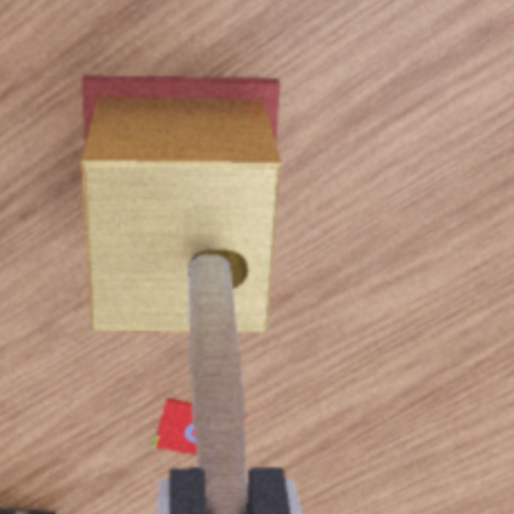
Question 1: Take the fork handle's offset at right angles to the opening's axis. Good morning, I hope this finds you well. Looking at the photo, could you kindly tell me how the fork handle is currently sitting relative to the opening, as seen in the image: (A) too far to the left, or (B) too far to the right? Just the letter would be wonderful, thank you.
A

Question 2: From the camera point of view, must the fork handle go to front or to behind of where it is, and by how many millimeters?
To behind, 4.1 mm

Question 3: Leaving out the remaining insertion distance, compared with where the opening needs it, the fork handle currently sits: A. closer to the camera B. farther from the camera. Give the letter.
A
